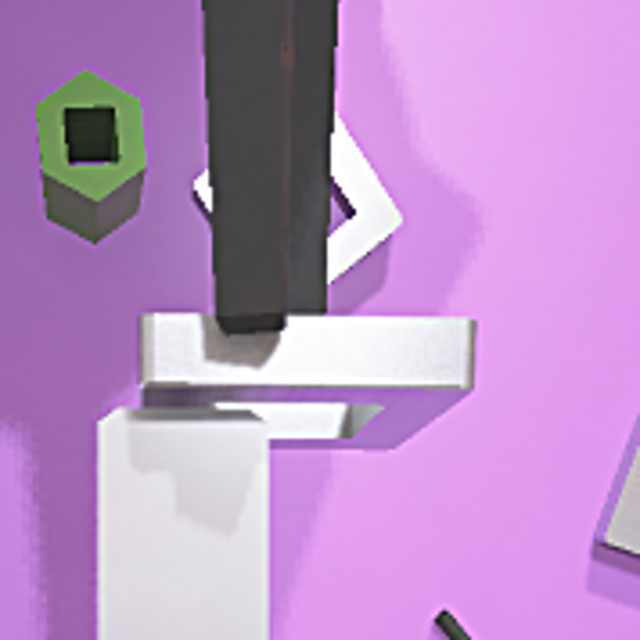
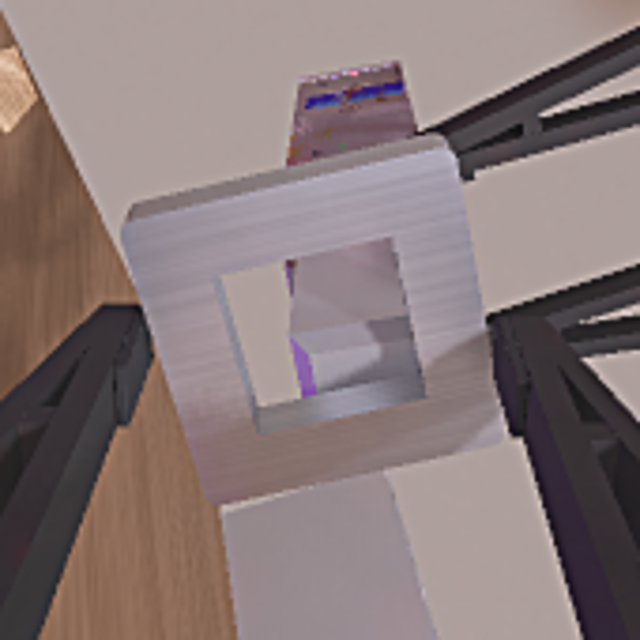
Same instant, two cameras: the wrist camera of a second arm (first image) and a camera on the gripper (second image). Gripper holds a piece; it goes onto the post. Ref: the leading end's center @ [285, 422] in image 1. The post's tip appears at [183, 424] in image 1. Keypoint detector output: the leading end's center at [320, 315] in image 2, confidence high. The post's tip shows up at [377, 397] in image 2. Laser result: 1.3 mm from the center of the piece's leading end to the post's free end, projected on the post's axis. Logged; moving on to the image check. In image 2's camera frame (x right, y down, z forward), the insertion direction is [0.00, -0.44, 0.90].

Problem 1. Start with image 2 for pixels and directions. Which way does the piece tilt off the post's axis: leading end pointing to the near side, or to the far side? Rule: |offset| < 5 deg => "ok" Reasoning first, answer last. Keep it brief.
Leading end at [320, 315]
10 mm back along its center line: [324, 354]
If it were straight, that would be at [318, 355]
The difference has a component of 0.9 px to the near side
At about 9.29 px/mm, that's 0.9 / 9.29 = 0.1 mm
Its tail end leans asin(0.1 / 10) = 1° that way, so its leading end points to the far side
Answer: ok
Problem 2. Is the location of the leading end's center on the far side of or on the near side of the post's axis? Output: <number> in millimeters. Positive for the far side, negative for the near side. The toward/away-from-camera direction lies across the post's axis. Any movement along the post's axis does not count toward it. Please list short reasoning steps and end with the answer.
Image 2: leading end at [320, 315], post at [377, 397]
Image 1: leading end at [285, 422], post at [183, 424]
Let g be the gap along the axis, d the offset away from image 2's camera, and s the offset to the right in image 2
s ≈ -6.0 mm
In image 2 it looks -9.1 mm out along the axis: 0.46 g + 0.88 d + 0.05 s = -9.1
In image 1 it looks 0.2 mm out along the axis: 0.97 g - 0.04 d + 0.25 s = 0.2
Solving: g = 1.3 mm, d = -10.7 mm
Answer: -10.7
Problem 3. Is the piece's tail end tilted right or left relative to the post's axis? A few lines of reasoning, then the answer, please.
Leading end at [320, 315]
10 mm back along its center line: [324, 354]
If it were straight, that would be at [318, 355]
The difference has a component of 5.3 px right
At about 10.26 px/mm, that's 5.3 / 10.26 = 0.5 mm
Its tail end leans asin(0.5 / 10) = 3° that way, so its leading end points left
Answer: right
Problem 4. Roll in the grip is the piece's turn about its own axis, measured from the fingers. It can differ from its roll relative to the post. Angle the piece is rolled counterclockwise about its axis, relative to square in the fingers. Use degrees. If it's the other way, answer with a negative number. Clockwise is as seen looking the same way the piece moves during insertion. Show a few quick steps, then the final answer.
Across its leading end, its midline runs from [170, 349] to [472, 280]
Square in the fingers, that would run from [164, 313] to [473, 317]
So it's rolled about 15° counterclockwise
Answer: +15
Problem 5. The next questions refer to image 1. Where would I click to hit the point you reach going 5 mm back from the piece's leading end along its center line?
[286, 375]
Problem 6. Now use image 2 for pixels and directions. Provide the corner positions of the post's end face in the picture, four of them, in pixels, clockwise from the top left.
[309, 355], [426, 336], [442, 438], [330, 455]
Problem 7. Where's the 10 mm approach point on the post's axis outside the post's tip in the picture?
[380, 442]
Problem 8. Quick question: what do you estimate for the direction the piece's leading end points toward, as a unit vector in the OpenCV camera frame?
[-0.05, -0.43, 0.90]
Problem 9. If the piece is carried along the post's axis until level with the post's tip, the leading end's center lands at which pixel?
[320, 310]
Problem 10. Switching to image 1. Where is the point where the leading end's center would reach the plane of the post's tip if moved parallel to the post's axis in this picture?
[285, 434]
